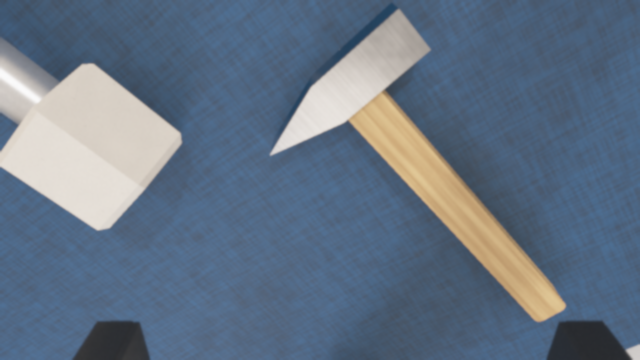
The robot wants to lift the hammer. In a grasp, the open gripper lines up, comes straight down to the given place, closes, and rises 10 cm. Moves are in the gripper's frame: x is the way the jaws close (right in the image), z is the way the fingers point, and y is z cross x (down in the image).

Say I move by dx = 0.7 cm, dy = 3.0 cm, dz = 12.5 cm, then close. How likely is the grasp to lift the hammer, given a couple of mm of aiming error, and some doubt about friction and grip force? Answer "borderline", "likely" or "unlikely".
unlikely

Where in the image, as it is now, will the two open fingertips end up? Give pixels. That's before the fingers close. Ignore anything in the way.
(260, 184) and (439, 183)

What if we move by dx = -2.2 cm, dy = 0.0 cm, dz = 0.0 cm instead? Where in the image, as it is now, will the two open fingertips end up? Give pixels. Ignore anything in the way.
(47, 340) and (450, 340)
